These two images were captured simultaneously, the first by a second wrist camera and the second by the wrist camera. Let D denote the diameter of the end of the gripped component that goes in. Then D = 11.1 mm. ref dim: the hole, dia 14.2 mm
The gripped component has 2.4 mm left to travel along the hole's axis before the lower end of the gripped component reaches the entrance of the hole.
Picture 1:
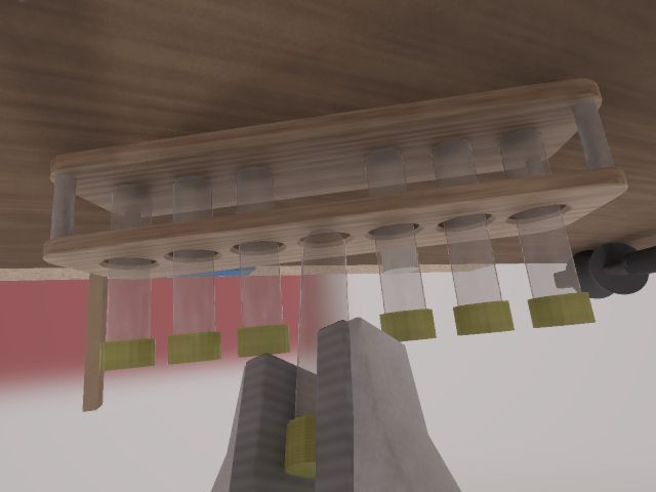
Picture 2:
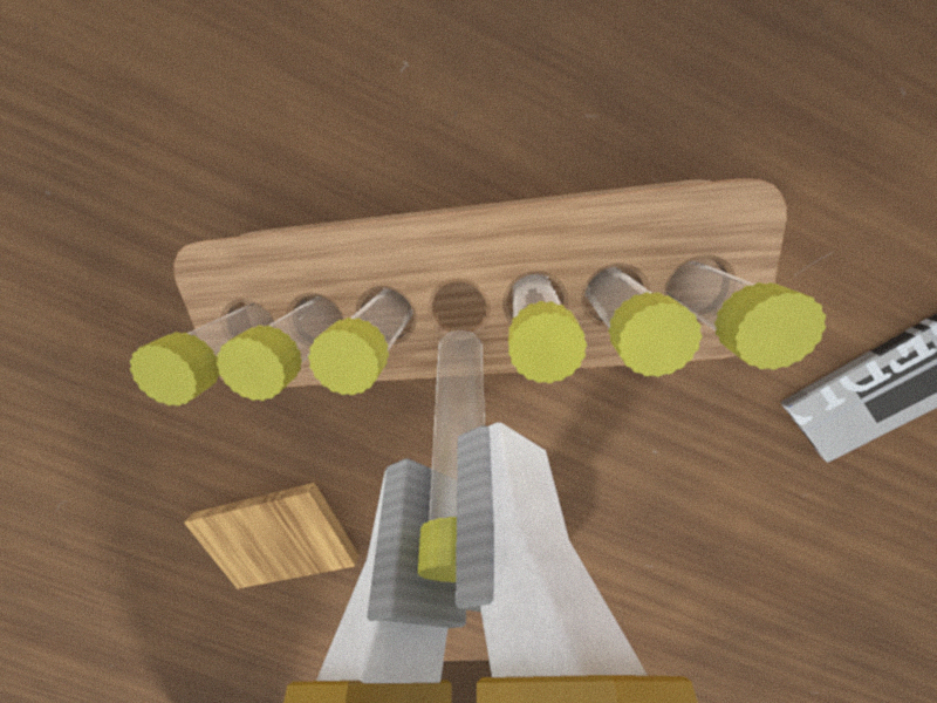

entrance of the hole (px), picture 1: x=325, y=240
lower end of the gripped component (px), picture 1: x=324, y=241
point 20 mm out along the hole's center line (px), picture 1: x=332, y=311
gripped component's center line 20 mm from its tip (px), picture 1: x=324, y=307
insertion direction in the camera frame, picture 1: [-0.10, -0.97, 0.24]
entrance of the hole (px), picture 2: x=458, y=310
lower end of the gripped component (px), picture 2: x=460, y=343
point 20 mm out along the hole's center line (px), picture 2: x=448, y=338
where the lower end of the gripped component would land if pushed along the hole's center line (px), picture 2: x=461, y=340
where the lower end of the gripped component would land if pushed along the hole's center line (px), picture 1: x=323, y=232
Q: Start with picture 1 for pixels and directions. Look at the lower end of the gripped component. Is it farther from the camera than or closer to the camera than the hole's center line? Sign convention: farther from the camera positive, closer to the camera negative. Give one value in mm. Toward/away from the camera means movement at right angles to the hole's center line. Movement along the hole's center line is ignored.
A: -8.3
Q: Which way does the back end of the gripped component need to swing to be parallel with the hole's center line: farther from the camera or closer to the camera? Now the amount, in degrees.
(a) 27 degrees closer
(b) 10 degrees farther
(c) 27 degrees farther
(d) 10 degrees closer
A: c
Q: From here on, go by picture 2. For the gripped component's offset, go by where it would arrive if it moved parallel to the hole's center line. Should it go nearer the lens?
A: Yes
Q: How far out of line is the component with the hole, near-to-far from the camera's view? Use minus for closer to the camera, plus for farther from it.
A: +7.7 mm
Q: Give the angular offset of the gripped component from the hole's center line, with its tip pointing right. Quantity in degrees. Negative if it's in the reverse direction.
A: -12
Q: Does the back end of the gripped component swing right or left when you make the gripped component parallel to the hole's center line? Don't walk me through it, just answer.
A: left
